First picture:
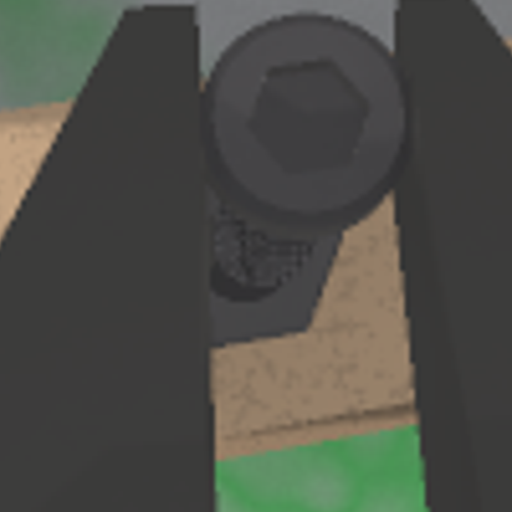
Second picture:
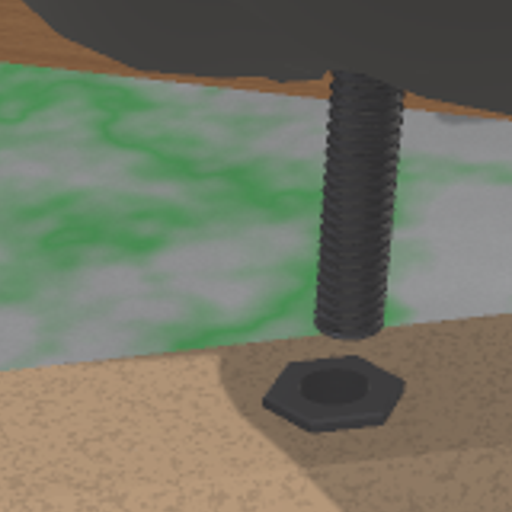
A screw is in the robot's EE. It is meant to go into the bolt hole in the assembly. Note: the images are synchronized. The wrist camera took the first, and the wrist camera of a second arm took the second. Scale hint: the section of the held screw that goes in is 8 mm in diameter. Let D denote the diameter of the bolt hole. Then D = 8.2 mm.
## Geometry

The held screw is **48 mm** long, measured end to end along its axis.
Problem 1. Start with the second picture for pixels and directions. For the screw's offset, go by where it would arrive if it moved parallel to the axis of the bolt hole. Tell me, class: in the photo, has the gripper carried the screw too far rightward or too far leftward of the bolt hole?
It has carried it too far rightward.
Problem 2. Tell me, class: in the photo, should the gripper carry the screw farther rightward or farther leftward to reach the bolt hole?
It should carry it farther leftward.
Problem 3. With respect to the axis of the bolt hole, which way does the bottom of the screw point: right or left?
Left
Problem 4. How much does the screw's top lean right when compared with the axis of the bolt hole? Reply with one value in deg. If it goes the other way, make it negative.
3
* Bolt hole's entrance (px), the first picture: (245, 251)
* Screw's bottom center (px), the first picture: (262, 237)
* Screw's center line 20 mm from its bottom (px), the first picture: (278, 196)
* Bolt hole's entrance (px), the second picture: (334, 386)
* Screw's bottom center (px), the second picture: (348, 325)
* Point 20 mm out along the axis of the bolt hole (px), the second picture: (338, 220)
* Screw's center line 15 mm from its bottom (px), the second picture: (358, 197)
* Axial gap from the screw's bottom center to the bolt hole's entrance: 7.5 mm
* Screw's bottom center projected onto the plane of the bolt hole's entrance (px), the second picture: (346, 385)
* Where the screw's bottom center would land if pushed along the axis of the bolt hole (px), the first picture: (262, 250)
